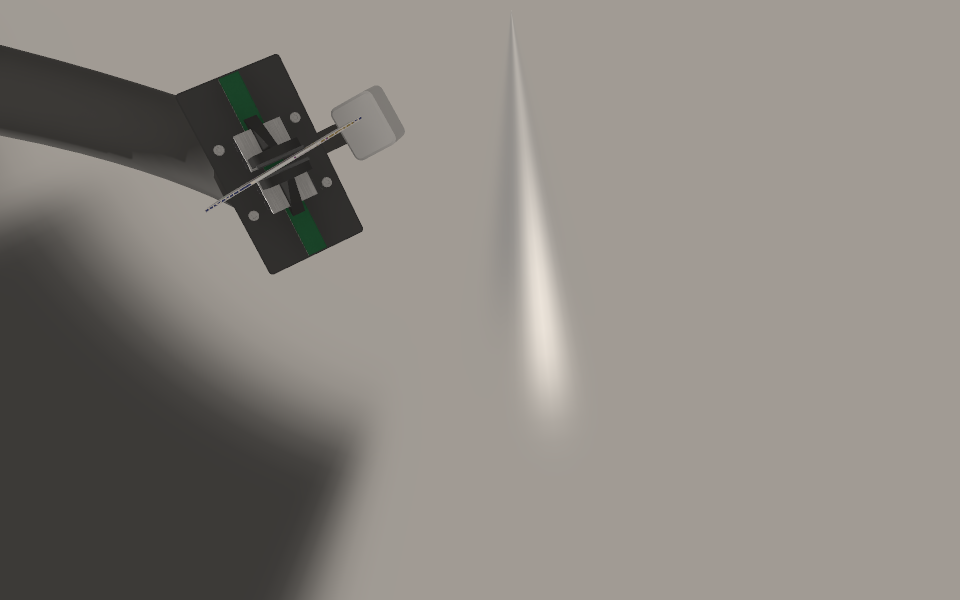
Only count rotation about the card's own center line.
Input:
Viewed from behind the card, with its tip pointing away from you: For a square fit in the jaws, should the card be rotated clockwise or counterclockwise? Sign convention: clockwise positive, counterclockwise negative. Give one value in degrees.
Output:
-7
